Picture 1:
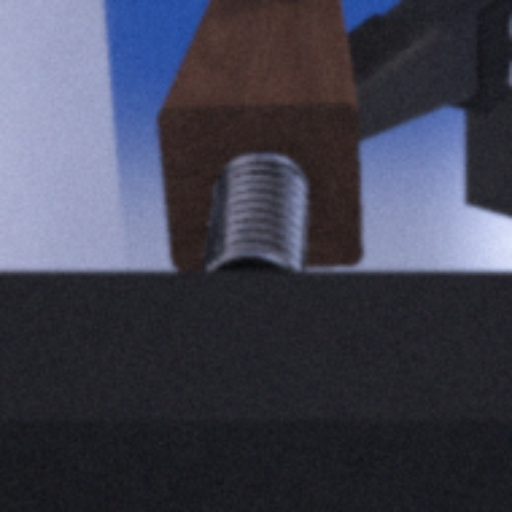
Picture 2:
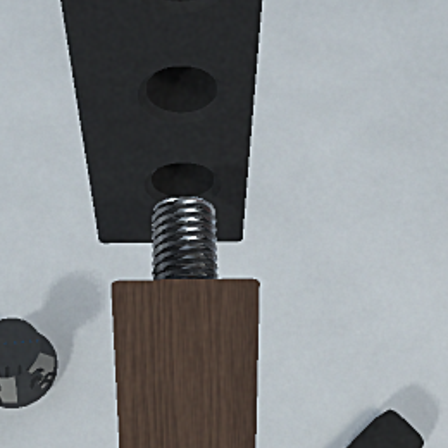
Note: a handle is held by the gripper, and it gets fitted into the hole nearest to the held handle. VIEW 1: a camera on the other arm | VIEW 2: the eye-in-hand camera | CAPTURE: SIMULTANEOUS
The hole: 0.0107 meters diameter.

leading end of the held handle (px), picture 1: [250, 295]
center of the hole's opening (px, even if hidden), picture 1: [162, 366]
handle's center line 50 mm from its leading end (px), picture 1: [279, 36]
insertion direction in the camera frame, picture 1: [0.00, 0.40, -0.92]
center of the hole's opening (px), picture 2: [182, 185]
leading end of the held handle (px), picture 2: [183, 210]
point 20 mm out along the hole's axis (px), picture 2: [183, 291]
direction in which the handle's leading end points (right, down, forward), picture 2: [-0.03, -0.82, 0.57]
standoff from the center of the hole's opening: 9.4 mm
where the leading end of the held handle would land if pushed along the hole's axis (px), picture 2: [183, 161]
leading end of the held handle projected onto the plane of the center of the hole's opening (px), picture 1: [239, 364]

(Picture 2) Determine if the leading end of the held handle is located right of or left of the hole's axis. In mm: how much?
right, 0.1 mm

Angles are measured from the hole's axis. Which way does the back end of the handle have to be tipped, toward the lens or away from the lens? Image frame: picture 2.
Toward the lens

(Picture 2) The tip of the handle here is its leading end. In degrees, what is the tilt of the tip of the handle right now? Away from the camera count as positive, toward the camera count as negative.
-2°

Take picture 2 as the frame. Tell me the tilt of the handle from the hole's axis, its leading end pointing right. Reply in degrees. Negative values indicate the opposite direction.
-1

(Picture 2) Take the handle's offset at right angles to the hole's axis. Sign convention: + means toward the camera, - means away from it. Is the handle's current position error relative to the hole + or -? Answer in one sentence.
The error is +.

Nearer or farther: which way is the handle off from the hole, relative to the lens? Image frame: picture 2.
Nearer
